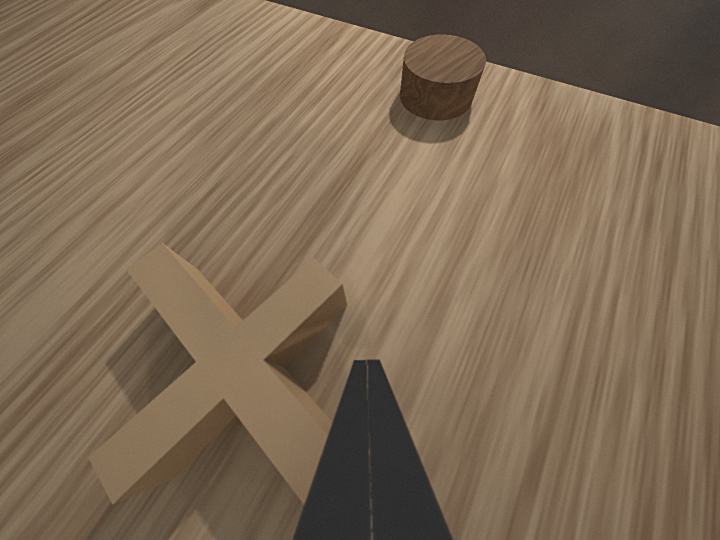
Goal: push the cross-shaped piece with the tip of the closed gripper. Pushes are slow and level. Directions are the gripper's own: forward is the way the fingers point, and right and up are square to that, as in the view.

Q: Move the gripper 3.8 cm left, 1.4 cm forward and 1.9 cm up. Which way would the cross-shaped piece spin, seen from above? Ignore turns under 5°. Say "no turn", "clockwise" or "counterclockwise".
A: counterclockwise
